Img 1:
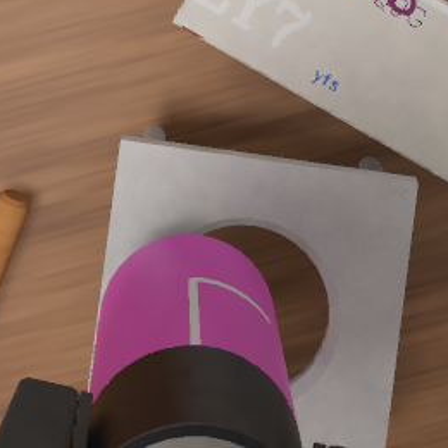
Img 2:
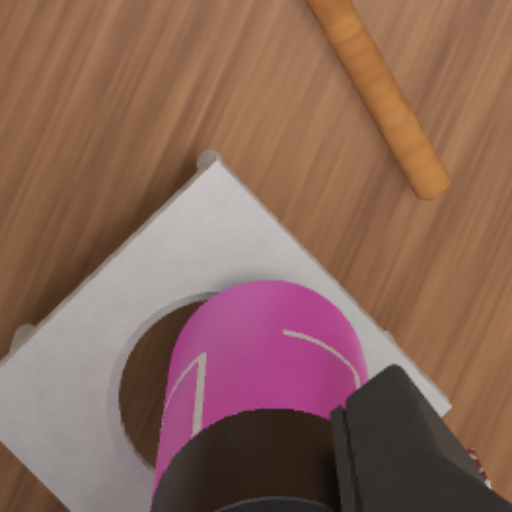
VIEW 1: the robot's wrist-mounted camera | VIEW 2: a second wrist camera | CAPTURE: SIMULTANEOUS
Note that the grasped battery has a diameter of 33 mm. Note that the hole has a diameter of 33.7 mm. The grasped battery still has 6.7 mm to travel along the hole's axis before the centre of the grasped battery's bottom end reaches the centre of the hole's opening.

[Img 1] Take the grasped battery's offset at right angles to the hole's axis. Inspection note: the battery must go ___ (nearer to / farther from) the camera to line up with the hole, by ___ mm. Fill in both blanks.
Farther from, 1 mm
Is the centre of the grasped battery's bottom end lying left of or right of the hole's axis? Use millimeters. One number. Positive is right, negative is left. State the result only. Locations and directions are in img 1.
-11
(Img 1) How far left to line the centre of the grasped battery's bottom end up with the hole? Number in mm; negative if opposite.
-11
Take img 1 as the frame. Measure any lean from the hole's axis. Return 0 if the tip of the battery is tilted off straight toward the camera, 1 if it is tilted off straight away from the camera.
0
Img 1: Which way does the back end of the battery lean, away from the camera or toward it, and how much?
Away from the camera, 2 degrees.
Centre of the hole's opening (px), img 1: [243, 315]
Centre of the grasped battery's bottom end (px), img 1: [187, 319]
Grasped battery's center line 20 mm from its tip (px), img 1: [188, 377]
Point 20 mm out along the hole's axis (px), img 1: [244, 365]
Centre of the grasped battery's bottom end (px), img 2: [267, 376]
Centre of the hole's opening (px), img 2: [216, 400]
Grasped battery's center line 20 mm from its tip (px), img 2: [270, 443]
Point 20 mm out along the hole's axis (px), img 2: [222, 465]
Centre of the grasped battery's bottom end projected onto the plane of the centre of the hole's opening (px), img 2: [264, 358]
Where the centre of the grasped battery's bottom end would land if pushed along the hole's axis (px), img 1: [188, 304]
